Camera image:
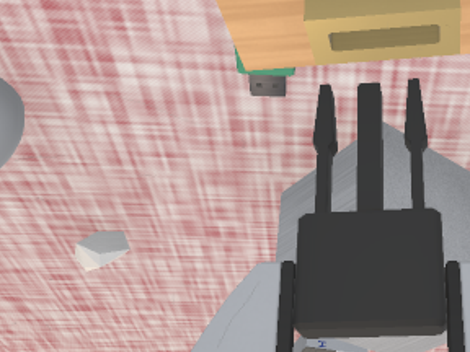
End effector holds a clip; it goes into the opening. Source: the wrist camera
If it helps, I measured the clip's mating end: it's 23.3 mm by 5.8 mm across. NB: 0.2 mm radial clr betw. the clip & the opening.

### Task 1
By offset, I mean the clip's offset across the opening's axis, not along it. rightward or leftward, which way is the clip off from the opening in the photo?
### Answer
leftward
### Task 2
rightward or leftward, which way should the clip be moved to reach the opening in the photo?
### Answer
rightward
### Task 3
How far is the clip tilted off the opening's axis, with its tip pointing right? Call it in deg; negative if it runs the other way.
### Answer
1
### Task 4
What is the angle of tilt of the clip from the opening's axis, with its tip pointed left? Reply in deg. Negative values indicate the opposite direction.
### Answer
-1
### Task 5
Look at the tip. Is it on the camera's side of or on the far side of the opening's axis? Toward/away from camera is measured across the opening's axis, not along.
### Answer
far side
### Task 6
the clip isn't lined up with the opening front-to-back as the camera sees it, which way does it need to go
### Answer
forward, toward the camera
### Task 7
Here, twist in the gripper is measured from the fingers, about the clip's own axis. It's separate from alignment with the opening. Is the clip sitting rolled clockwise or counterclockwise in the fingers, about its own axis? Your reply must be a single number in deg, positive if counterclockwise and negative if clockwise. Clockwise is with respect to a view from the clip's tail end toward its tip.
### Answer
7
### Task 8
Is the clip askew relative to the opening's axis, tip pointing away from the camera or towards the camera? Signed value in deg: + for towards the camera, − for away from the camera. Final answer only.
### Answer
2
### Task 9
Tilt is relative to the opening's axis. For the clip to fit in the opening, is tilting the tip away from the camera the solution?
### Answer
Yes
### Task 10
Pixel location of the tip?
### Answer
(370, 89)
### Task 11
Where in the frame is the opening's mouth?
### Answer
(384, 38)
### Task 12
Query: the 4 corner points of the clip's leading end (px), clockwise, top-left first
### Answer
(319, 84), (419, 78), (420, 93), (324, 99)
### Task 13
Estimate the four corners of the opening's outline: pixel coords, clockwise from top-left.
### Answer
(327, 33), (439, 24), (440, 43), (332, 51)
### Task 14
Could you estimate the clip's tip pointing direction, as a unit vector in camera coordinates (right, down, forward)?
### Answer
[0.00, -0.89, 0.46]
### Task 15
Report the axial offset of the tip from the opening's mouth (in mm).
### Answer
10.1
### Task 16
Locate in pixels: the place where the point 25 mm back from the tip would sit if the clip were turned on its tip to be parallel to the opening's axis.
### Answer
(372, 193)
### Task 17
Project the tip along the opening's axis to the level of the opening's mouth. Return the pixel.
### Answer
(369, 52)
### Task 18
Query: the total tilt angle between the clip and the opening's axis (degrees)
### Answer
2
